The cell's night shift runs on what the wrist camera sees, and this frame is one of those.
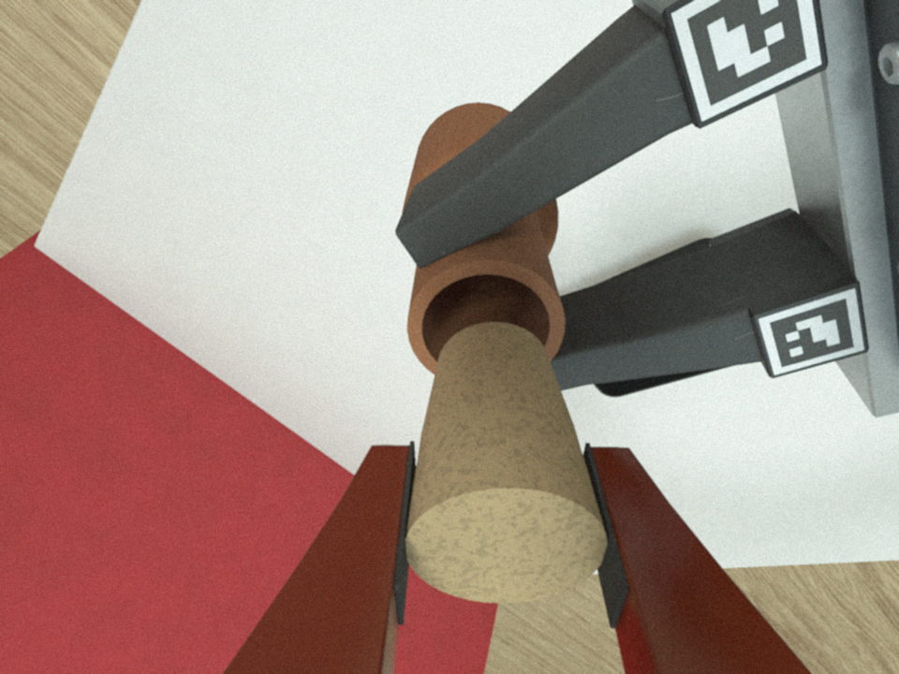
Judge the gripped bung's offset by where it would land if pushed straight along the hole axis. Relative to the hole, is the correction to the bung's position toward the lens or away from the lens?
Toward the lens
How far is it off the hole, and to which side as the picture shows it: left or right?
0.9 mm to the right
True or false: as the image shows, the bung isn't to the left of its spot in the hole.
True
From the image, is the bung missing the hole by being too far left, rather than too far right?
No
